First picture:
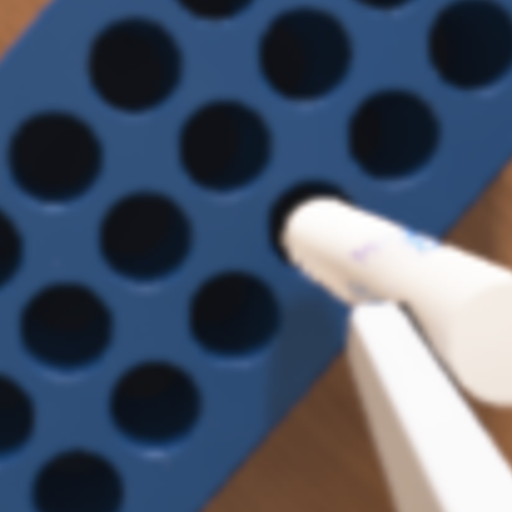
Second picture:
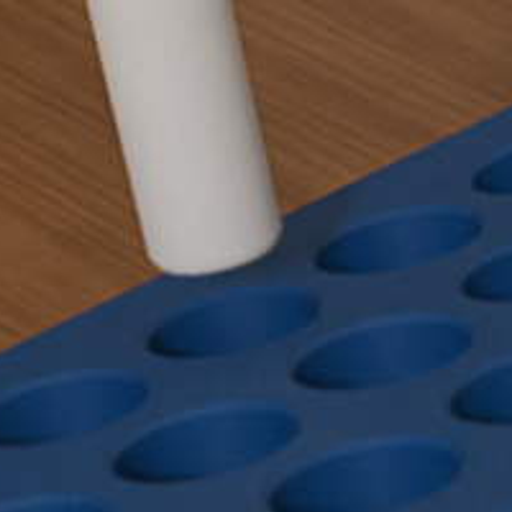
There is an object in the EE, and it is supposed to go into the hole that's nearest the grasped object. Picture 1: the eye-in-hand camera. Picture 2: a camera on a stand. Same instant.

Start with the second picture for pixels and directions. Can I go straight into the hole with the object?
Yes. It's lined up and straight, so push it straight in.
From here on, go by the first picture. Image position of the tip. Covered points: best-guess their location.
(321, 238)
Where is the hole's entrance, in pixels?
(314, 228)
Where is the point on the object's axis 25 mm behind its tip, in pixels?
(354, 256)
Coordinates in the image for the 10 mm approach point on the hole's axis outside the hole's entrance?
(325, 234)
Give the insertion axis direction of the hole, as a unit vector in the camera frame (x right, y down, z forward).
[-0.05, -0.11, 0.99]
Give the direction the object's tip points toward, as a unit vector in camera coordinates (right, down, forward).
[-0.05, -0.11, 0.99]
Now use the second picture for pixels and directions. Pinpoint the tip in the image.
(217, 250)
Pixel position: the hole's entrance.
(231, 320)
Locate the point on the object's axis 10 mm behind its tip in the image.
(192, 143)
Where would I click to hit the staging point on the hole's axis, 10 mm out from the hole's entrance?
(207, 214)
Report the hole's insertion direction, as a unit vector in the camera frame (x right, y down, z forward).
[0.19, 0.86, 0.47]
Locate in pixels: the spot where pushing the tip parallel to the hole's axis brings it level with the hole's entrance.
(232, 316)
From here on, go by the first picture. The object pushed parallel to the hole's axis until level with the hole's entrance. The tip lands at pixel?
(314, 234)
